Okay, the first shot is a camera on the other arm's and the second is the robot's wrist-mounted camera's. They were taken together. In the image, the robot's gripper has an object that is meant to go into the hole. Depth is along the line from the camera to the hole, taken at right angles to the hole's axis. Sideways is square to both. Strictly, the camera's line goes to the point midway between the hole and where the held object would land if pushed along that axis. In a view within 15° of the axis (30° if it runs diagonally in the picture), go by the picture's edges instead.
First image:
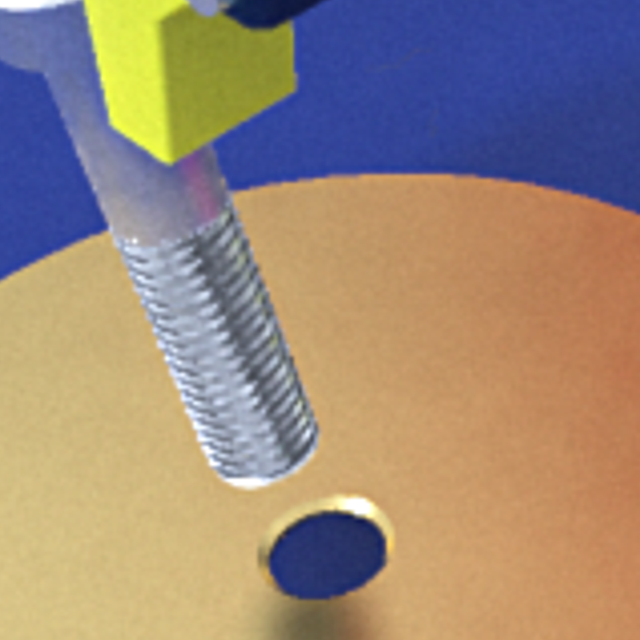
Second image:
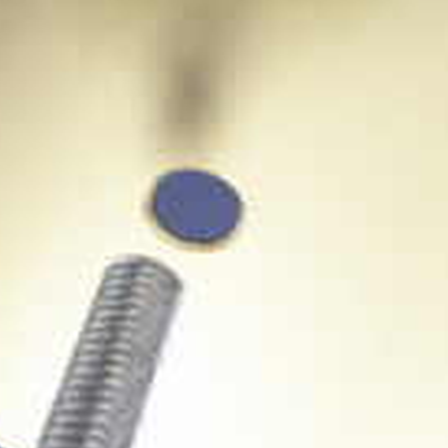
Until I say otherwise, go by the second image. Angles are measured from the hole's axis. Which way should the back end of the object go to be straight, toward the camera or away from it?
Toward the camera, by 5°.
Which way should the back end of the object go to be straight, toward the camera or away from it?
Toward the camera, by 5°.
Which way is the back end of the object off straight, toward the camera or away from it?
Away from the camera, by 5°.
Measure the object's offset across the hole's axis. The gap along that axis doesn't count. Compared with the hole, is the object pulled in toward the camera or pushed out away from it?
Pushed out
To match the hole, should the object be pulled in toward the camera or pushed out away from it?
Pulled in
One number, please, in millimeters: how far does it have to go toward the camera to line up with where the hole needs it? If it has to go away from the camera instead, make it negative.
+2.3 mm
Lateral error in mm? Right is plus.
-3.0 mm
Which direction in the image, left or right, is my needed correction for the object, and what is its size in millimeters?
Right, 3.0 mm
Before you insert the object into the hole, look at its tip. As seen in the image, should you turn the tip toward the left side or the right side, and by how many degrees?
The left side, 3 degrees
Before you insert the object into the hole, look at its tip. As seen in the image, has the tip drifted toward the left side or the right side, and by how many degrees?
The right side, 3 degrees
